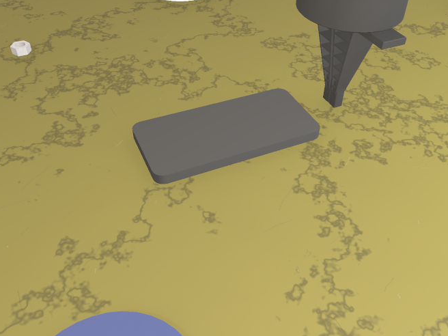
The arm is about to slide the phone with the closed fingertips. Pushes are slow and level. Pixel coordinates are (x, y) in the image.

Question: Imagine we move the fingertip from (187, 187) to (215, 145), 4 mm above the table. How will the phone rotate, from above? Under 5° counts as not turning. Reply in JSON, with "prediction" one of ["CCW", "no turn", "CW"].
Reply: {"prediction": "CW"}
